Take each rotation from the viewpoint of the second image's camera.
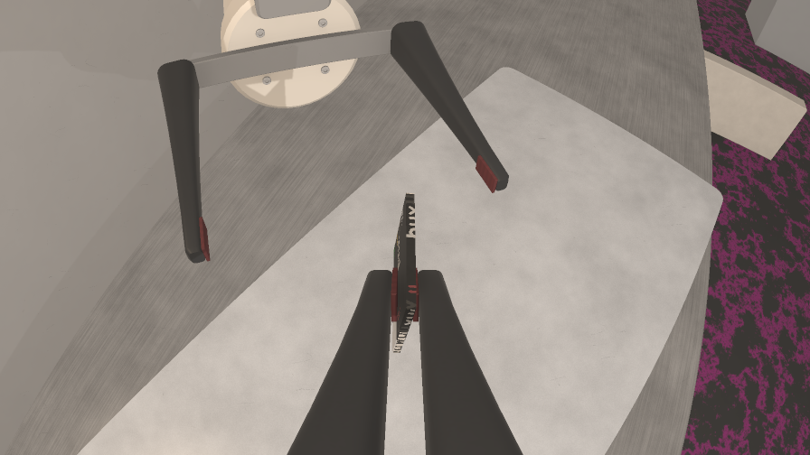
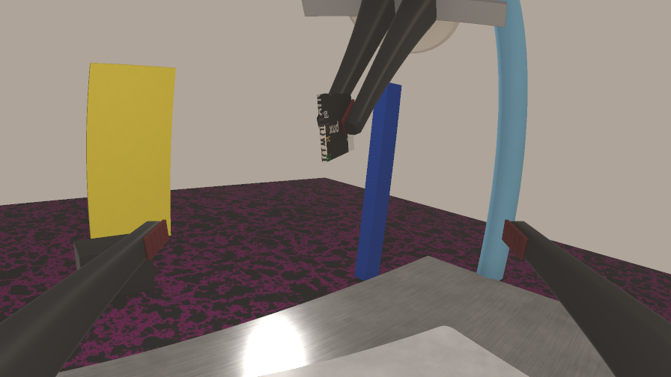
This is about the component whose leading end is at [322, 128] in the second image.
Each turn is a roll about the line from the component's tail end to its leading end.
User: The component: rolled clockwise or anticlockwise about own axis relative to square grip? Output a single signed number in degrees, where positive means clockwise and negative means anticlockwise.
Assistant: -8
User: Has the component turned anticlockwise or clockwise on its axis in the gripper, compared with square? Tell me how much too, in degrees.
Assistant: anticlockwise, 8°
